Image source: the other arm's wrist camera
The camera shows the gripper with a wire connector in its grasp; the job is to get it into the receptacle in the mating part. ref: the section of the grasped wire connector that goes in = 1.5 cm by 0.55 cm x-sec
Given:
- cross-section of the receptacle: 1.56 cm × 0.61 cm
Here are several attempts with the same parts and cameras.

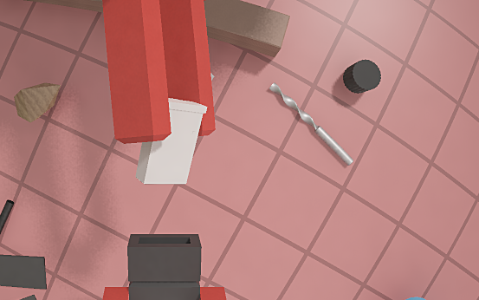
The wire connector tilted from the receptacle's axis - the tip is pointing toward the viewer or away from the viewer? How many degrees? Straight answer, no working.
away, 8 deg
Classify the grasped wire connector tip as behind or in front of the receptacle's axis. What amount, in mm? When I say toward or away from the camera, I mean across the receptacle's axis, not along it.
behind, 4.3 mm
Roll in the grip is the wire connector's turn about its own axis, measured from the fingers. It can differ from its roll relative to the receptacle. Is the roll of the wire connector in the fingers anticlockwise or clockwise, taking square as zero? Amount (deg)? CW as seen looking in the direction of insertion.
clockwise, 21 deg
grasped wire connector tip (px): (160, 181)
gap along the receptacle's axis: 17.4 mm

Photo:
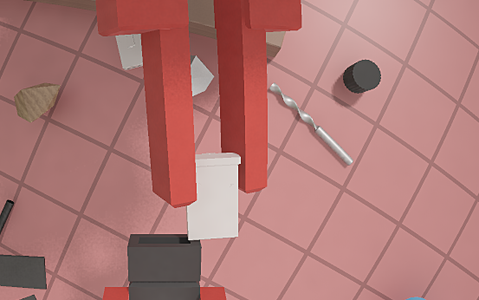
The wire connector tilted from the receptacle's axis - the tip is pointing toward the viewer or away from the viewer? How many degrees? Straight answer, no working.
away, 7 deg
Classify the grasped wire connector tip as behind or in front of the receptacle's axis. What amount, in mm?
behind, 1.4 mm
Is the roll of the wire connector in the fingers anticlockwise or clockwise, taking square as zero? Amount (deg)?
clockwise, 21 deg
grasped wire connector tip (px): (212, 235)
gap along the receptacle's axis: 1.3 mm

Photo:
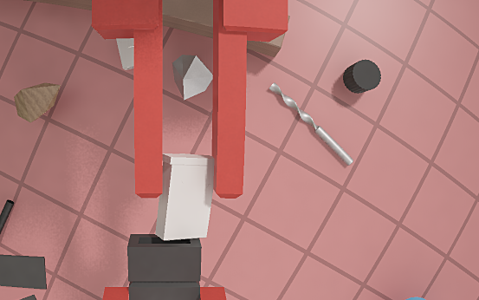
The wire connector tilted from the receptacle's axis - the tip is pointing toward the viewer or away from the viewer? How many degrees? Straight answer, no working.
away, 1 deg
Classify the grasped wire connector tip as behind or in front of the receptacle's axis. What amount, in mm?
behind, 1.1 mm
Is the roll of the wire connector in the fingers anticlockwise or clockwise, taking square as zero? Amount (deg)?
anticlockwise, 27 deg
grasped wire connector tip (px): (181, 236)
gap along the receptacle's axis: 0.9 mm

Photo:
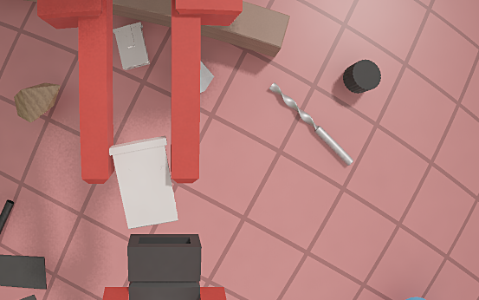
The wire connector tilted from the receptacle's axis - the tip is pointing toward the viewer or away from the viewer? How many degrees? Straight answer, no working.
away, 2 deg
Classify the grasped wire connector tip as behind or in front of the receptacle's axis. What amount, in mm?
behind, 1.0 mm
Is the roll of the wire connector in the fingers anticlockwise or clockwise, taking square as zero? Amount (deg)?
0 deg
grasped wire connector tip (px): (153, 222)
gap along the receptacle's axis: 5.4 mm

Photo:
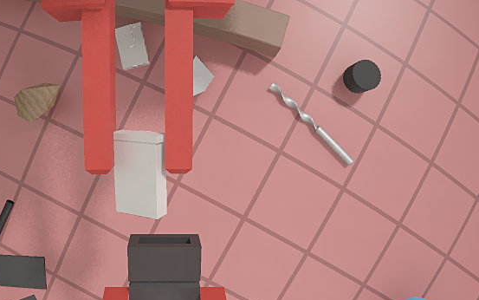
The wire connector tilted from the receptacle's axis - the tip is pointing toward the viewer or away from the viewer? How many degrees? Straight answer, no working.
away, 5 deg
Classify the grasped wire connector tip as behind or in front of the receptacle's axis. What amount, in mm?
behind, 3.4 mm
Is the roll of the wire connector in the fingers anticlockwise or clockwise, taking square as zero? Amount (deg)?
clockwise, 32 deg
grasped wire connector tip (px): (141, 213)
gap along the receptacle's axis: 7.7 mm

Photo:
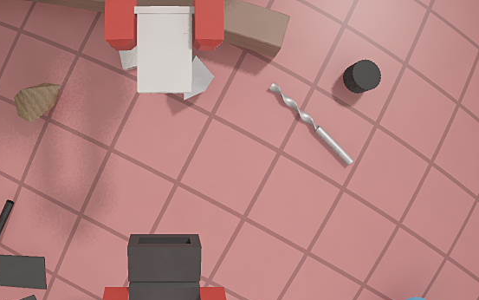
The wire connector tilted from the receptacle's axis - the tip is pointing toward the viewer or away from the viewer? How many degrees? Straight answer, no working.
0 deg
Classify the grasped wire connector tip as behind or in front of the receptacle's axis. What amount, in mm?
0.0 mm
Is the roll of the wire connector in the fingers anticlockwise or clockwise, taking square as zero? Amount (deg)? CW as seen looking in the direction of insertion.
0 deg
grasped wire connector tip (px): (164, 93)
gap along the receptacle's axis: 43.9 mm

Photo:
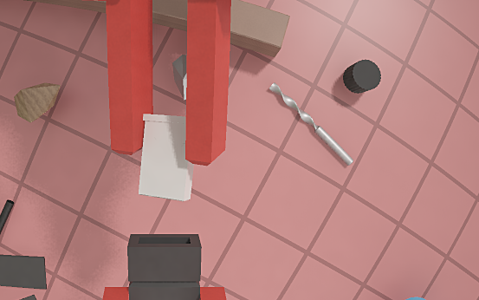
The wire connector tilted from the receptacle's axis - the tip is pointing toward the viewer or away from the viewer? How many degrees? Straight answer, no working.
toward, 5 deg
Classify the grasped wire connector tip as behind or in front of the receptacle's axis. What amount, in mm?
behind, 4.5 mm
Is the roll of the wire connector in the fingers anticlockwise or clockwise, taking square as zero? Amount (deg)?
clockwise, 1 deg
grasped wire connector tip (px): (164, 197)
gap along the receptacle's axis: 12.3 mm

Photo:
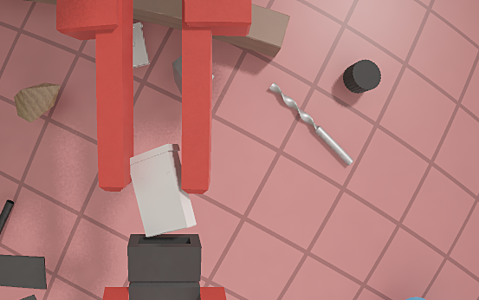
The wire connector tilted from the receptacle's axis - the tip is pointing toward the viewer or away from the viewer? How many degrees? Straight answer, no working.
toward, 16 deg
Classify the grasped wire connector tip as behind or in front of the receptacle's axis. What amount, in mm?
in front, 0.4 mm
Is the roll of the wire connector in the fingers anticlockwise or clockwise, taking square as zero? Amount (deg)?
clockwise, 25 deg
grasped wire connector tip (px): (171, 231)
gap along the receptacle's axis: 2.9 mm
